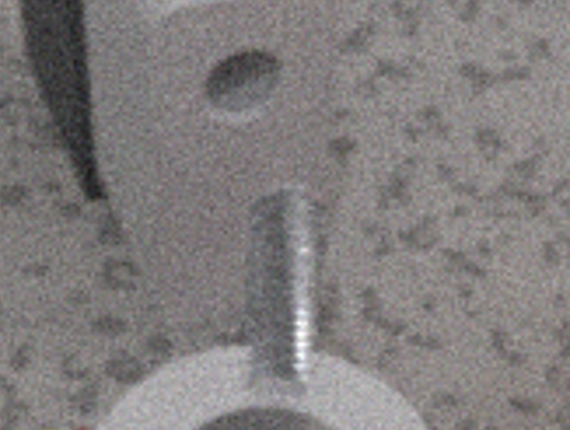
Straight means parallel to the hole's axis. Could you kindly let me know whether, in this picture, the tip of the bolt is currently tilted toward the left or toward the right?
The tip is tilted toward the right.
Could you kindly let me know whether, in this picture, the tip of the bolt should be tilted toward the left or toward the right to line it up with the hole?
The tip should be tilted toward the left.
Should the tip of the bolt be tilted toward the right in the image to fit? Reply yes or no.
no
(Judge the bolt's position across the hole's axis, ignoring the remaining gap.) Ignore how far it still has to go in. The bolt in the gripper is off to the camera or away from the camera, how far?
Away from the camera, 4 mm.
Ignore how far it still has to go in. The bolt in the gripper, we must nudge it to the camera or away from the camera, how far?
To the camera, 4 mm.
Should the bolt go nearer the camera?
Yes
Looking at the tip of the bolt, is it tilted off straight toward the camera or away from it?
Away
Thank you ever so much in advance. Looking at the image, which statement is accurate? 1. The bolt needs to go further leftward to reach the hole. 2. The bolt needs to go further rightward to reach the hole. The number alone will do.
2
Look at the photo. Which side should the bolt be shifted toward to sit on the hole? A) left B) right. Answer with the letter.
B
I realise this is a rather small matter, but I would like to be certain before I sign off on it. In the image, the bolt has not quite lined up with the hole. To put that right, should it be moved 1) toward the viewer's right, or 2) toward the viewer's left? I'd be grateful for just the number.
1
